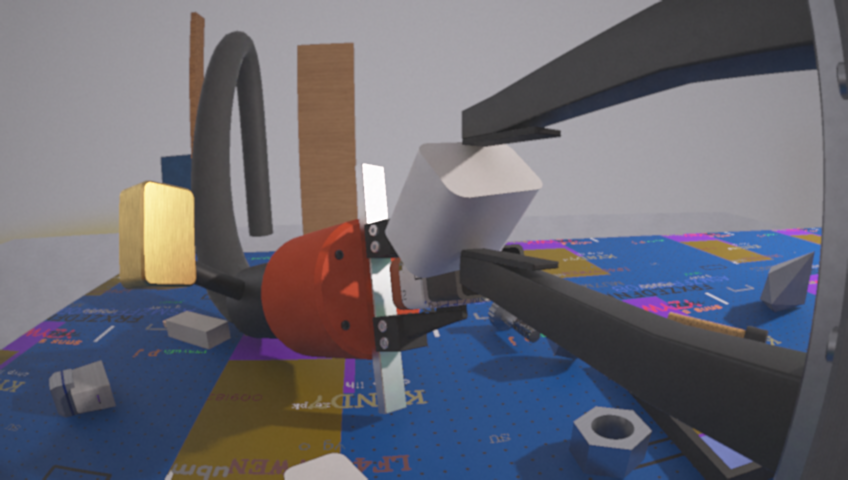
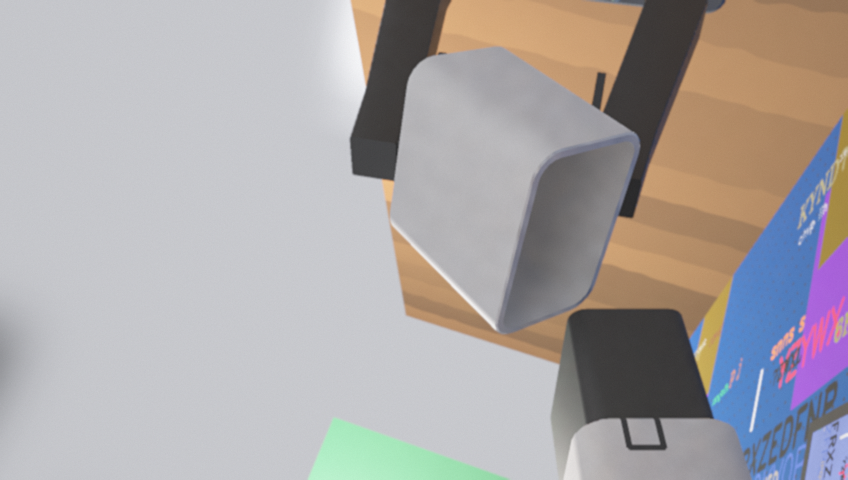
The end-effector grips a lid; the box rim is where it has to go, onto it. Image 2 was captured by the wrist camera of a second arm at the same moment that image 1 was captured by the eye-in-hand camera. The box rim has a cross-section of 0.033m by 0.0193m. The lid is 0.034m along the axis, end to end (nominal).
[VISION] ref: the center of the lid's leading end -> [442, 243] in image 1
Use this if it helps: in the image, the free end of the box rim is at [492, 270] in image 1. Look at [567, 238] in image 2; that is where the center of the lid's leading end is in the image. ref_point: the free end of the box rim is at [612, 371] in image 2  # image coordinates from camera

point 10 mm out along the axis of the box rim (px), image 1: [508, 267]
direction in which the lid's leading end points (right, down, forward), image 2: [0.56, 0.55, -0.62]
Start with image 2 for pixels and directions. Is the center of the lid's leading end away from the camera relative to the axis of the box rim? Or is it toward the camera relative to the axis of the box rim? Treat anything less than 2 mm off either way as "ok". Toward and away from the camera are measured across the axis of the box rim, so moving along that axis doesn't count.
toward
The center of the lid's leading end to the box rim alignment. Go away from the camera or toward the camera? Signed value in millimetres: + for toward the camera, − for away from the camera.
-26.7
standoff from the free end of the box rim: 7.9 mm
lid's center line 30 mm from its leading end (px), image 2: [461, 151]
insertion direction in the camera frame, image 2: [0.00, 0.67, -0.74]
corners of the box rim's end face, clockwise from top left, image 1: [452, 247], [522, 243], [528, 291], [458, 300]
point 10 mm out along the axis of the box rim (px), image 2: [603, 329]
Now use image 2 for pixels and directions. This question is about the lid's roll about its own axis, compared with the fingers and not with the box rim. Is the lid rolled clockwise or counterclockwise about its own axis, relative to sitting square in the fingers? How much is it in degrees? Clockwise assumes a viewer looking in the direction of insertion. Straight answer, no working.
counterclockwise, 9°
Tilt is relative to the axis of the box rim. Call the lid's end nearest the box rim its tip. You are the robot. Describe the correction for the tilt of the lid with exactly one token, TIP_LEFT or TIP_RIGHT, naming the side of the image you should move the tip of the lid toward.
TIP_LEFT
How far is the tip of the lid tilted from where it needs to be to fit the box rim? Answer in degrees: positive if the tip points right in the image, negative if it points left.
+33°
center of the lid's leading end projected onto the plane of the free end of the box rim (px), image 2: [573, 272]
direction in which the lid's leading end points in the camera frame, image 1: [-0.33, 0.68, 0.65]
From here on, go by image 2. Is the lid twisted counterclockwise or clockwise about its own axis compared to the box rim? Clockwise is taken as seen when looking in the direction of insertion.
counterclockwise
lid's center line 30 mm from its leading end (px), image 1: [478, 176]
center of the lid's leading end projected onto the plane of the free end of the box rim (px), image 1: [431, 247]
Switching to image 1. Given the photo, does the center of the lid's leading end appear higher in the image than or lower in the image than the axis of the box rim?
higher
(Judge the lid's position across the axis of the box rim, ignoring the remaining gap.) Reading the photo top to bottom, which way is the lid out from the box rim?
Toward the top
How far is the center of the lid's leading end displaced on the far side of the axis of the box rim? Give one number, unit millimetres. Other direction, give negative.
-23.3
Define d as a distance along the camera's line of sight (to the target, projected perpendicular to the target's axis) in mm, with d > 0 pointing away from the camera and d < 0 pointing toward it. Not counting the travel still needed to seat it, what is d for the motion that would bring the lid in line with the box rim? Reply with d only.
23.3
